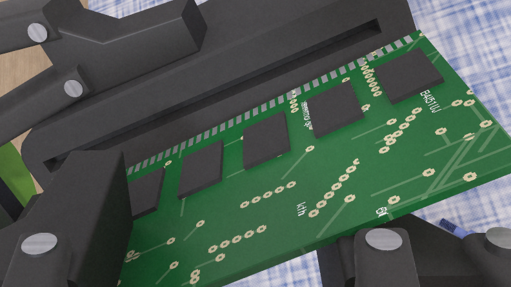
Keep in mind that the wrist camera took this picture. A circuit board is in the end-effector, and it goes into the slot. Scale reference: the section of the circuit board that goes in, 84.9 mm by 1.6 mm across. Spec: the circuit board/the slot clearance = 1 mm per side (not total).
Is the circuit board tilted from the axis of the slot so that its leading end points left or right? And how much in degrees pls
0°
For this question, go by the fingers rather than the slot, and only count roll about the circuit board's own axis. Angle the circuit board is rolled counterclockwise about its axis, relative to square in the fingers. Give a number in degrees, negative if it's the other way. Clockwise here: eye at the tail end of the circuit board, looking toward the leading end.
26
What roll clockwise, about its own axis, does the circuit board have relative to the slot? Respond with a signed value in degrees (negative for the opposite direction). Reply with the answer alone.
-3
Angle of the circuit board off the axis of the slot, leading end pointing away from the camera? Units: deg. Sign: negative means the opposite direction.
0
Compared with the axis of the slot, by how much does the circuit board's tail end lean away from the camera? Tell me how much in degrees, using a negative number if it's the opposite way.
0
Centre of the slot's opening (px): [200, 101]
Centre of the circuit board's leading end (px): [234, 120]
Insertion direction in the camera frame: [0.02, -0.51, 0.86]
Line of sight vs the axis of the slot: 25°
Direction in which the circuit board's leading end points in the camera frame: [0.02, -0.51, 0.86]
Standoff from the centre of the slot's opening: 10 mm
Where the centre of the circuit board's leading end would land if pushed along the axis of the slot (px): [234, 102]
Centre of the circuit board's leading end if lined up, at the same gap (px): [197, 119]
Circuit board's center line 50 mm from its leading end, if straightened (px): [231, 271]
